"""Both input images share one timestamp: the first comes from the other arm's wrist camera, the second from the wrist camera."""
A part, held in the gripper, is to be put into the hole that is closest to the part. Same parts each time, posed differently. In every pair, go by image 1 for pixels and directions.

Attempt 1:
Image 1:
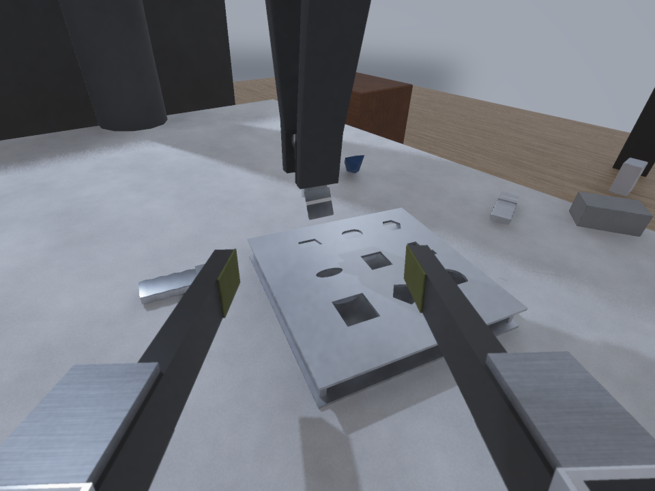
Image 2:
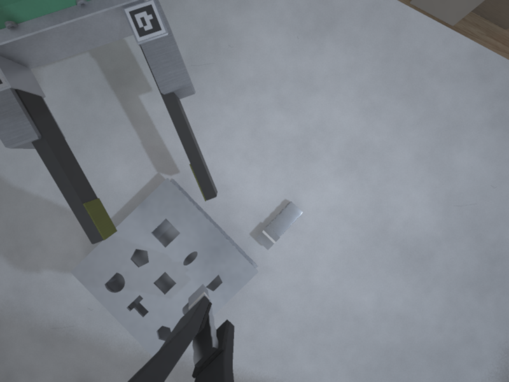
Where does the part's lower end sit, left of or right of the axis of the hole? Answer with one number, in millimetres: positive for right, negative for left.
5.7
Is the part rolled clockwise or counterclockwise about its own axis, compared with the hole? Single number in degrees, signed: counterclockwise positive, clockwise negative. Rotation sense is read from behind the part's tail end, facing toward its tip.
0
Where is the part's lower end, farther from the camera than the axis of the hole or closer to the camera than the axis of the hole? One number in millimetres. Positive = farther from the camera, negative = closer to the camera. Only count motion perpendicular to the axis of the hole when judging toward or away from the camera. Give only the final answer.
-6.5
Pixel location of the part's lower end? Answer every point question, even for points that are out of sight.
[319, 217]
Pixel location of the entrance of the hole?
[308, 243]

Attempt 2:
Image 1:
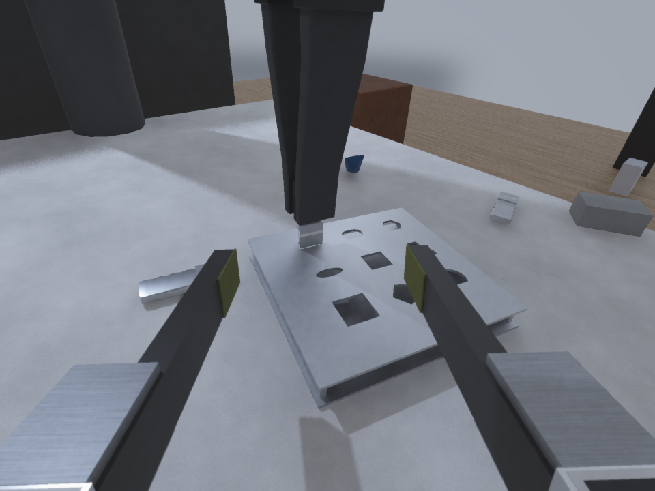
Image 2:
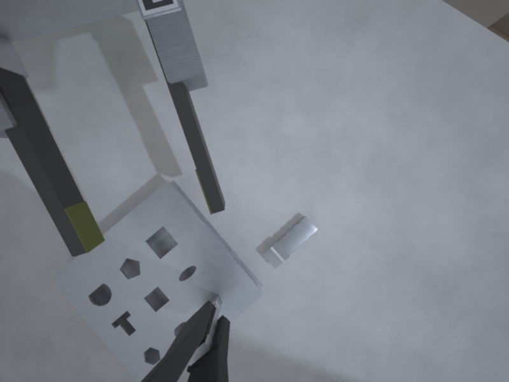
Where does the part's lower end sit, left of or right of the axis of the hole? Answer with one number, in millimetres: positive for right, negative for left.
0.0
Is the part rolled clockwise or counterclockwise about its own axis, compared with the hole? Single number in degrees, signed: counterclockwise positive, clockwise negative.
0
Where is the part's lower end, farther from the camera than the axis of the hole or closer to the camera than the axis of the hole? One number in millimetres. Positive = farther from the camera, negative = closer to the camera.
0.0
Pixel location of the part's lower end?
[308, 243]
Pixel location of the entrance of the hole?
[308, 243]

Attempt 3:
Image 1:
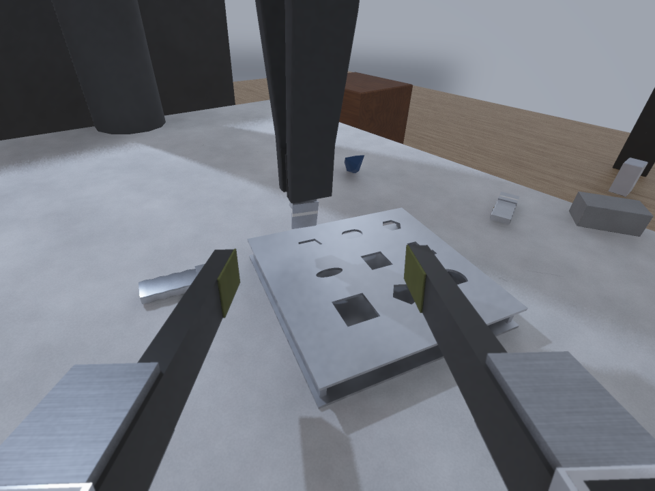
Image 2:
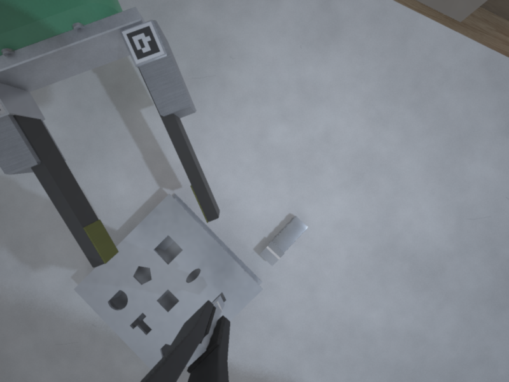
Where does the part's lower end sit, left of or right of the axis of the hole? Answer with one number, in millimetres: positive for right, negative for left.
-4.1
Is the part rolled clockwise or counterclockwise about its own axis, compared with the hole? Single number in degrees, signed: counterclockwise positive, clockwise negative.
-1
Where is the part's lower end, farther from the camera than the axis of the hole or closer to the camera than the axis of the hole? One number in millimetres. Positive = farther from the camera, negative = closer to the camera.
-5.8
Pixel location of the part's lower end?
[301, 224]
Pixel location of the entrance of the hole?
[308, 243]

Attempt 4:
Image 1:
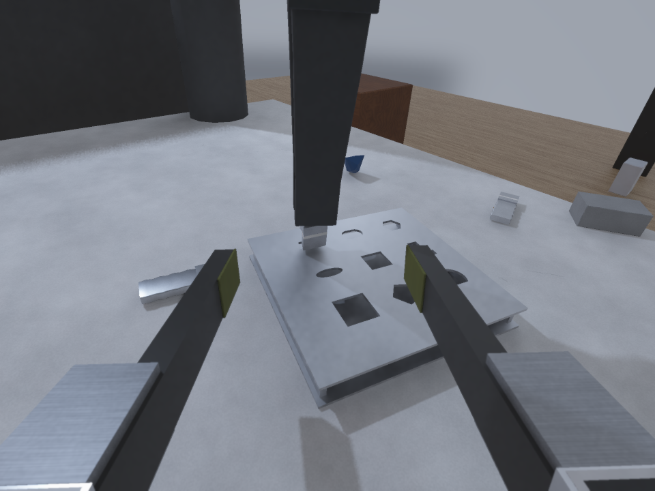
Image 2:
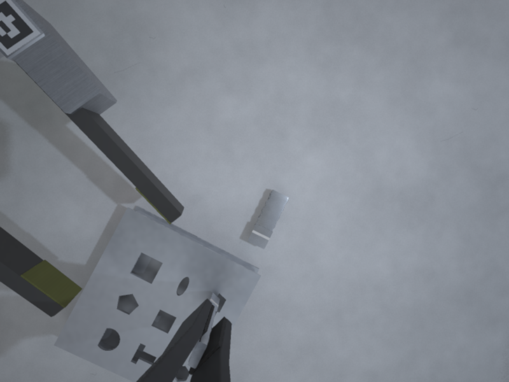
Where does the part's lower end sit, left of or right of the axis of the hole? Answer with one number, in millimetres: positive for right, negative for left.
2.0
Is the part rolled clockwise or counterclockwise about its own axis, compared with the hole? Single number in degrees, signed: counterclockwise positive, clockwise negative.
2
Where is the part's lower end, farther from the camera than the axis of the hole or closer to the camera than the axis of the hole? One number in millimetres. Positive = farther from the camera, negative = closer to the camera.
-4.2
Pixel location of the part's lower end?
[312, 245]
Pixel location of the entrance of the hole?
[308, 243]

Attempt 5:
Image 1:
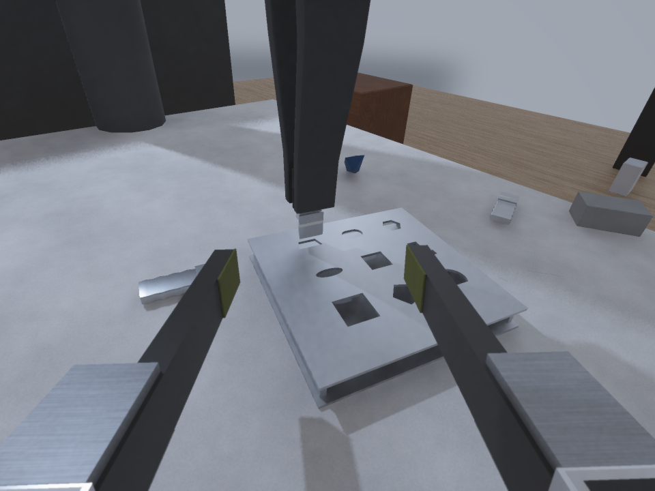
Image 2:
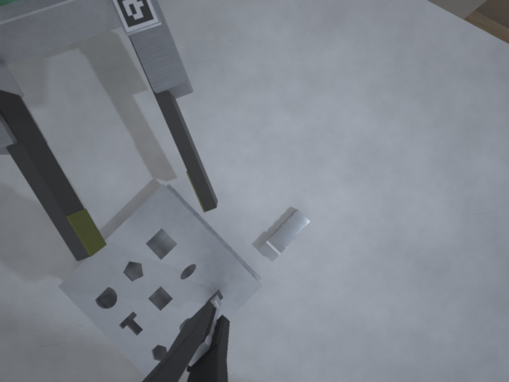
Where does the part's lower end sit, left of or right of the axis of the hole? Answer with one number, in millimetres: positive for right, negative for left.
0.0
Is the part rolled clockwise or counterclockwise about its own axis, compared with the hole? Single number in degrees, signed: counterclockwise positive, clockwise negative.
0
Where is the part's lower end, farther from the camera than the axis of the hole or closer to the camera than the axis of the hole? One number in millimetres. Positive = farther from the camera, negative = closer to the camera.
0.0
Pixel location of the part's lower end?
[309, 233]
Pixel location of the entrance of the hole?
[308, 243]
